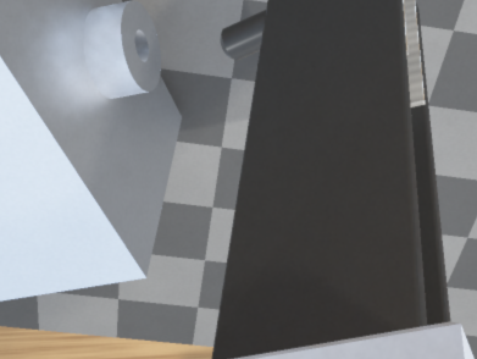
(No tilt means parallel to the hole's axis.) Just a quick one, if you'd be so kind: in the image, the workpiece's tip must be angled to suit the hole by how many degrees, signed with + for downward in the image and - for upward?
-12°
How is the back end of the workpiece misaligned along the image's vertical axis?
Tilted up
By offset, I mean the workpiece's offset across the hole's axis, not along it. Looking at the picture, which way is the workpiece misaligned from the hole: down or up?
Down
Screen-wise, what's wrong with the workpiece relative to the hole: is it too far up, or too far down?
It's too far down on the screen.
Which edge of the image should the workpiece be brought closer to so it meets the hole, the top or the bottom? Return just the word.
top
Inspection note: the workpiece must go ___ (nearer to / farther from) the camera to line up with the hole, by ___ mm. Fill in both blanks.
Farther from, 17 mm
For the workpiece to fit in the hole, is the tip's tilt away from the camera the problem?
Yes
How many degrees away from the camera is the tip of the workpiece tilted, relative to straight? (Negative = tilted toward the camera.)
5°
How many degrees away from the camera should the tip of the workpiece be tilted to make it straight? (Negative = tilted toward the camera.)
-5°
